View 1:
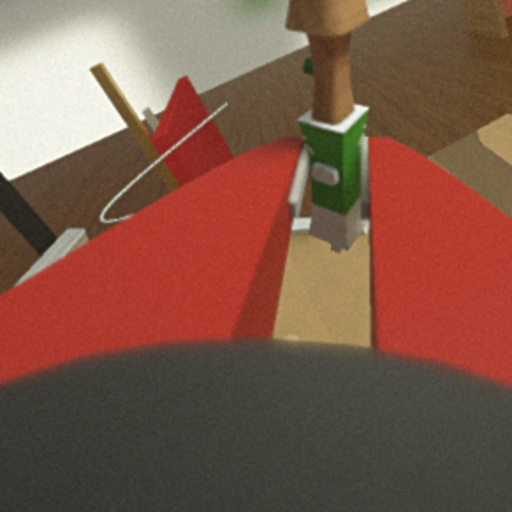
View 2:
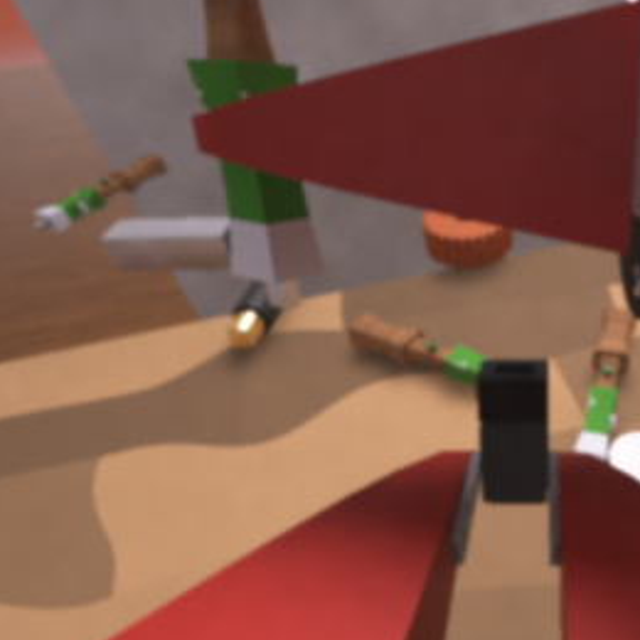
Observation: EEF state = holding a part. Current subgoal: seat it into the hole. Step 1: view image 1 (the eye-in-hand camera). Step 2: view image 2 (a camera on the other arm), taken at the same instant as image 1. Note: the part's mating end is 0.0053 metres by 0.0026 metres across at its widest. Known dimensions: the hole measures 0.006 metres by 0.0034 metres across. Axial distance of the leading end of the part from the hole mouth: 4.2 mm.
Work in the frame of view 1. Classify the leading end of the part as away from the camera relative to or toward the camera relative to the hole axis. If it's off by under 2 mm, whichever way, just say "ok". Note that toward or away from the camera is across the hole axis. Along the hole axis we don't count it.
away

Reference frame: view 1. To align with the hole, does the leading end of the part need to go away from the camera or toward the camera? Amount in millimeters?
37.3 mm toward

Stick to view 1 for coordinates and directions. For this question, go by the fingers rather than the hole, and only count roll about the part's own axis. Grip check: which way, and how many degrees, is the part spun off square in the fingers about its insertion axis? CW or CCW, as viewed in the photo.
CW 27°

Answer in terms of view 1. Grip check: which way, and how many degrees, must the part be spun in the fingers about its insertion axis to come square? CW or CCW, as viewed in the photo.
CCW 27°
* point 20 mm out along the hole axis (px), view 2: (511, 237)
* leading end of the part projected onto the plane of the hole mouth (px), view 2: (290, 327)
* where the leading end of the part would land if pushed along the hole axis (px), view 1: (340, 257)

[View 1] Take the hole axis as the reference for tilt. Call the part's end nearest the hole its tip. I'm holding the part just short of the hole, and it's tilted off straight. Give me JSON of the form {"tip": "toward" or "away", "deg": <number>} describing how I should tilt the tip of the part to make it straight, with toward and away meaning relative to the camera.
{"tip": "toward", "deg": 2}
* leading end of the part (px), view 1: (340, 245)

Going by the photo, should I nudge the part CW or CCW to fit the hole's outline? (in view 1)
Nudge it 27° CCW.

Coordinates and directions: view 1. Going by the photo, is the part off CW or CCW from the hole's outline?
It's off 27° CW.

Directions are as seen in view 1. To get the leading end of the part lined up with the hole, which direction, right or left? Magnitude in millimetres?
29.1 mm left

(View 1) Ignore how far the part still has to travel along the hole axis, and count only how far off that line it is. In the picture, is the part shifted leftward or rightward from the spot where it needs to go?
It's shifted rightward.

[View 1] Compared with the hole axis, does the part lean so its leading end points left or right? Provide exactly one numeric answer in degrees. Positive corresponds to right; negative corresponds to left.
2
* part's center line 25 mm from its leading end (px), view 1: (336, 166)

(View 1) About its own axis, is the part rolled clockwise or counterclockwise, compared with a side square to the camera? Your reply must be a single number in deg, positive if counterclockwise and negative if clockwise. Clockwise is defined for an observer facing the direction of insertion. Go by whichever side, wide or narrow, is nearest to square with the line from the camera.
-32
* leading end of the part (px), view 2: (285, 305)
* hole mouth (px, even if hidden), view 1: (209, 466)
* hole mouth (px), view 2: (514, 368)

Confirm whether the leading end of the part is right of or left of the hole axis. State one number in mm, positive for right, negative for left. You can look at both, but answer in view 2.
-36.0
